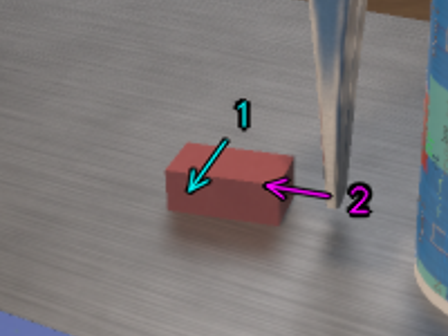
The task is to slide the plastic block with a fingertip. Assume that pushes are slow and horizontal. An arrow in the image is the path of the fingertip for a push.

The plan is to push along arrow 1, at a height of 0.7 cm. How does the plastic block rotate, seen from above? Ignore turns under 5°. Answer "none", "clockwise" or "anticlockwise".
anticlockwise
